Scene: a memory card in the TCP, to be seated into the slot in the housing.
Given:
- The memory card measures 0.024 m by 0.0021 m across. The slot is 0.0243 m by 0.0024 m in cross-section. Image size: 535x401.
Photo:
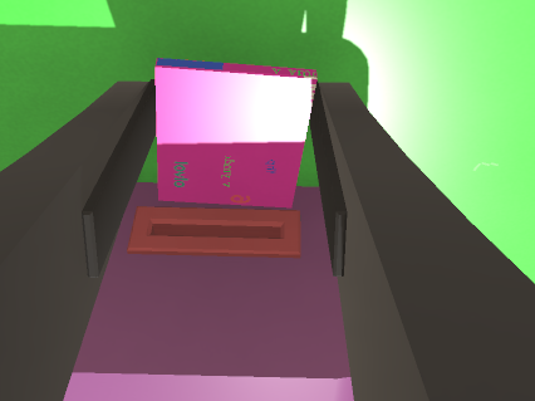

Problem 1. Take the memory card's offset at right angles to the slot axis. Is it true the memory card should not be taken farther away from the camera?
Yes
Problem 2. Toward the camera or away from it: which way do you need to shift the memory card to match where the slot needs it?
Toward
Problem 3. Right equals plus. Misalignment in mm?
2.1 mm
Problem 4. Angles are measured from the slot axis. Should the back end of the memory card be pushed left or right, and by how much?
Left, 5°
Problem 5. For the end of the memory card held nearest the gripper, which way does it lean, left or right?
right
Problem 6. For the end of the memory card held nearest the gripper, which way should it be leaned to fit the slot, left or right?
left
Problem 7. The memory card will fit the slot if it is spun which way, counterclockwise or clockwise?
clockwise
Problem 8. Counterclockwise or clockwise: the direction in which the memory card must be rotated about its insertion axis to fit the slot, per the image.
clockwise
